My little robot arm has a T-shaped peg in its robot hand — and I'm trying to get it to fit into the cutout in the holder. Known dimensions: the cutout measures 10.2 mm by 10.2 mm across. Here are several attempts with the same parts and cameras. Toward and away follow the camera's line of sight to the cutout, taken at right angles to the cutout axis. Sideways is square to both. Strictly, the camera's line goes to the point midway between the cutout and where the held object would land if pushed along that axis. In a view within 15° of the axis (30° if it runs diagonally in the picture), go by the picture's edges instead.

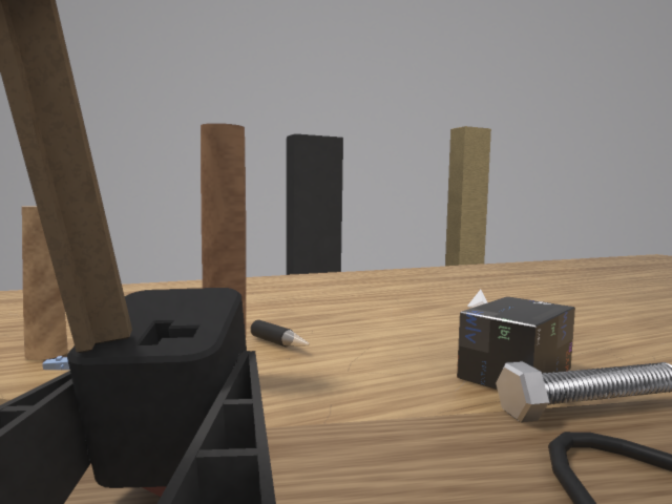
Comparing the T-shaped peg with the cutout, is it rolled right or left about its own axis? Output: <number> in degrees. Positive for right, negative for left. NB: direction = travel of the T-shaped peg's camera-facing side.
13.7

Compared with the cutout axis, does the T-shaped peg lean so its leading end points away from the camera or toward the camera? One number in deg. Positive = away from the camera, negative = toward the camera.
-3.5
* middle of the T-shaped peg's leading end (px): (107, 339)

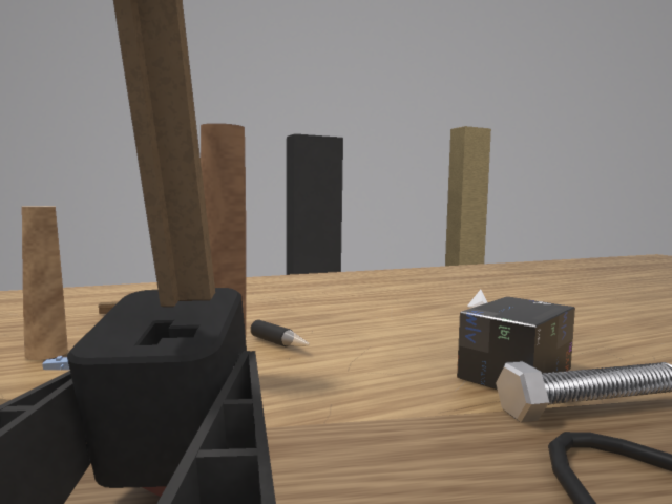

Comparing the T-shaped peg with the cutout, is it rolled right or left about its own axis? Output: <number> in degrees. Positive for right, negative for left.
-1.7

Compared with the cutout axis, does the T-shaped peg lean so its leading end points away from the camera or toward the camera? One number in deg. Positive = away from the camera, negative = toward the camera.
0.7

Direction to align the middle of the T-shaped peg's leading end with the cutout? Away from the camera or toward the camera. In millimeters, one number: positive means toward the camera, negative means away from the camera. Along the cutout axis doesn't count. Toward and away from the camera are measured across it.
-1.9
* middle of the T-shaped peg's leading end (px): (191, 298)

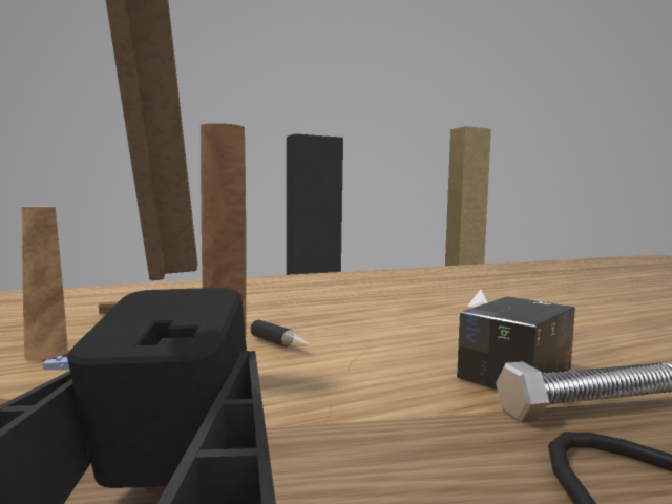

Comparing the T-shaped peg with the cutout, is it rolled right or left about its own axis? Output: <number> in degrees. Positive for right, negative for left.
13.1

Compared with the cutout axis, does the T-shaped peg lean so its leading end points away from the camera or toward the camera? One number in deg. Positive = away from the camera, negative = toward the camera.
5.1

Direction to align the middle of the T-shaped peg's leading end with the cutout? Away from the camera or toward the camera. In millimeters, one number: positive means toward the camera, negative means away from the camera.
3.5
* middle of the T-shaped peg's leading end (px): (175, 270)

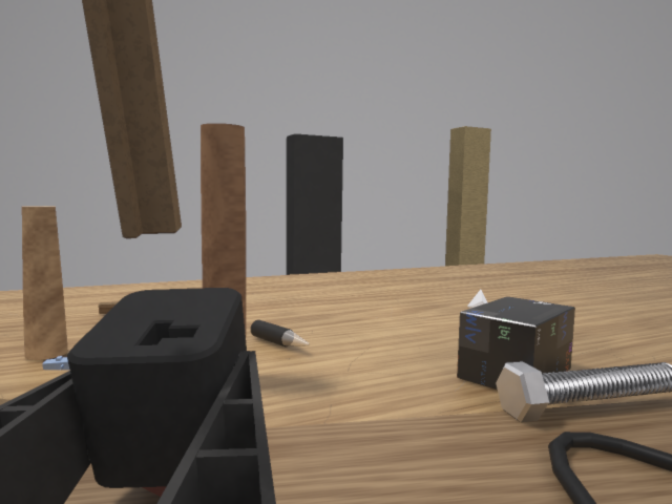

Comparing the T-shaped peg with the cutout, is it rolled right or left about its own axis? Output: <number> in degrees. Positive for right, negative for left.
0.0

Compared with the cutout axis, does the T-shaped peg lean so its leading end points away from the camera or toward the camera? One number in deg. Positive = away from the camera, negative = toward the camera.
0.0

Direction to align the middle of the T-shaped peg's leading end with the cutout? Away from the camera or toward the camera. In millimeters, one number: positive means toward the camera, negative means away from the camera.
0.0
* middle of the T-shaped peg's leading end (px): (155, 232)

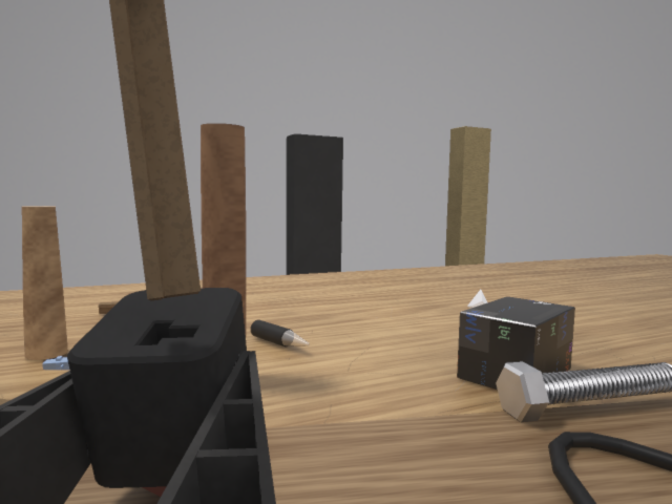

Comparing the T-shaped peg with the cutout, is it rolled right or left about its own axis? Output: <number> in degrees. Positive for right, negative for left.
12.7

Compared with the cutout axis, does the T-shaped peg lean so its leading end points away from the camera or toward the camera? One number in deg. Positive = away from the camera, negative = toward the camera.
-18.3

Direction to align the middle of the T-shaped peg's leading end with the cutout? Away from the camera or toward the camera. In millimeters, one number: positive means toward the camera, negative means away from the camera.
-4.8
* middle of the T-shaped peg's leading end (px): (176, 296)

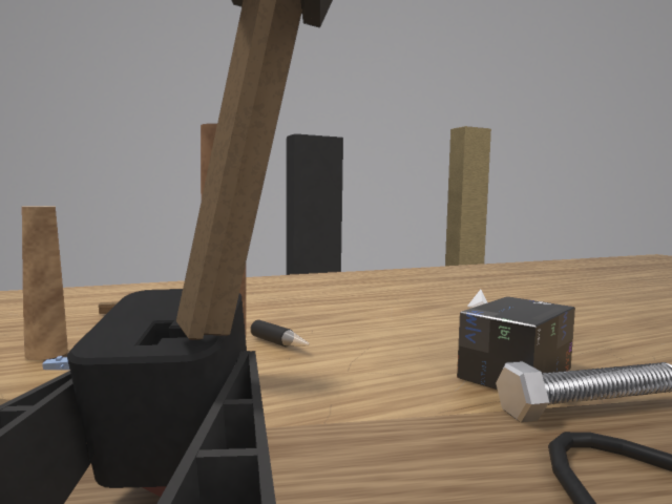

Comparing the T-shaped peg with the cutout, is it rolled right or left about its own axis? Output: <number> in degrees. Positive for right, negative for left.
30.3

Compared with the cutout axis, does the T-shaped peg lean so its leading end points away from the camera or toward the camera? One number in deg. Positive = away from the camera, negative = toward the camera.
-5.6

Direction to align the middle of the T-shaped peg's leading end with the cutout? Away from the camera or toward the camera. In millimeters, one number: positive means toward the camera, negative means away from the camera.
-7.3
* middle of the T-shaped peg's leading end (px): (204, 332)

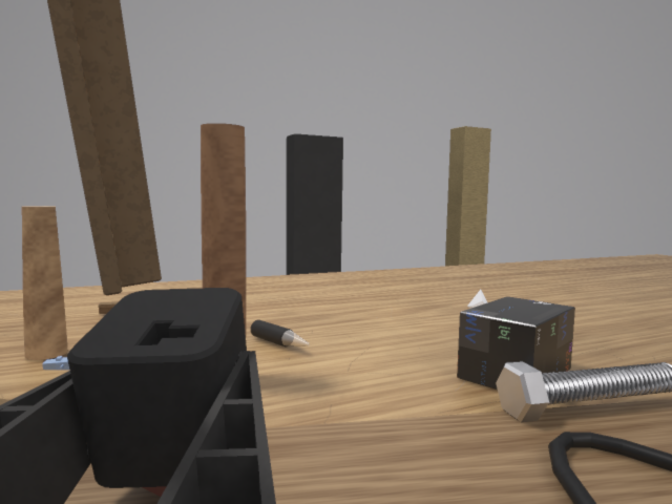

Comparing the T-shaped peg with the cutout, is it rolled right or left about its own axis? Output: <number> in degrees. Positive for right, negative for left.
23.3

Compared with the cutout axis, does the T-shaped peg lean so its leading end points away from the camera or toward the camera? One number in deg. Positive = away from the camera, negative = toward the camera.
0.0

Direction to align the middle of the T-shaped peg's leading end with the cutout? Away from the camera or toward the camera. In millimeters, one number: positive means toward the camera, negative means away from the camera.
-11.8
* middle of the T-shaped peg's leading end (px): (133, 282)

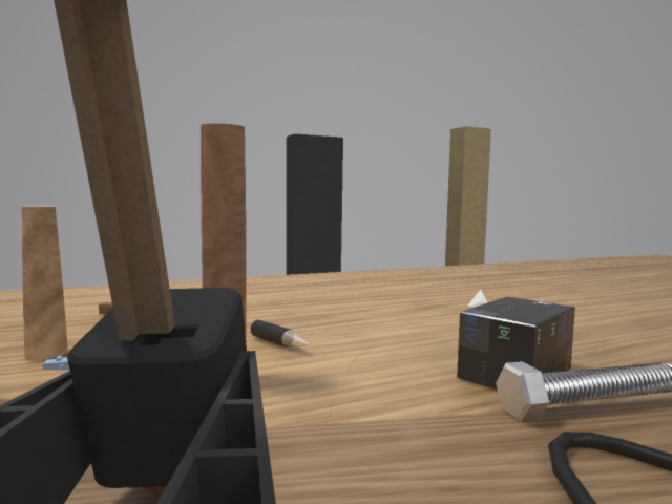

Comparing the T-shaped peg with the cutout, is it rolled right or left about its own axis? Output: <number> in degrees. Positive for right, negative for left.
-0.9

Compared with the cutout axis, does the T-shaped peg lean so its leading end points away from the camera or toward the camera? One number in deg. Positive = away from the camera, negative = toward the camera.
0.0
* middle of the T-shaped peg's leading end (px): (150, 331)
